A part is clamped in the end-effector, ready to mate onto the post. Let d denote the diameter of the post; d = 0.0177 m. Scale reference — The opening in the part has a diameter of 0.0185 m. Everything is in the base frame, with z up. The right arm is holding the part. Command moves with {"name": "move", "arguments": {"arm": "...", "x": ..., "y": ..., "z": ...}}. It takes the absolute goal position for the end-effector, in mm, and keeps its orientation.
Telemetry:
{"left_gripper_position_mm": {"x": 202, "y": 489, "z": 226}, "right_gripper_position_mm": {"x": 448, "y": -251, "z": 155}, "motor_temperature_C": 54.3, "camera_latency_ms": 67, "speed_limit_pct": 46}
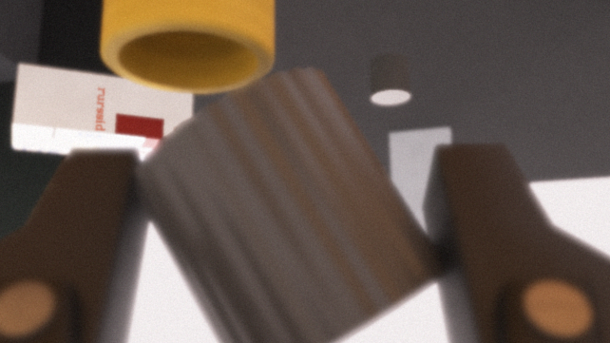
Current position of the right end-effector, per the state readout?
{"x": 448, "y": -251, "z": 155}
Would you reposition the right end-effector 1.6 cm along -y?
{"name": "move", "arguments": {"arm": "right", "x": 448, "y": -267, "z": 155}}
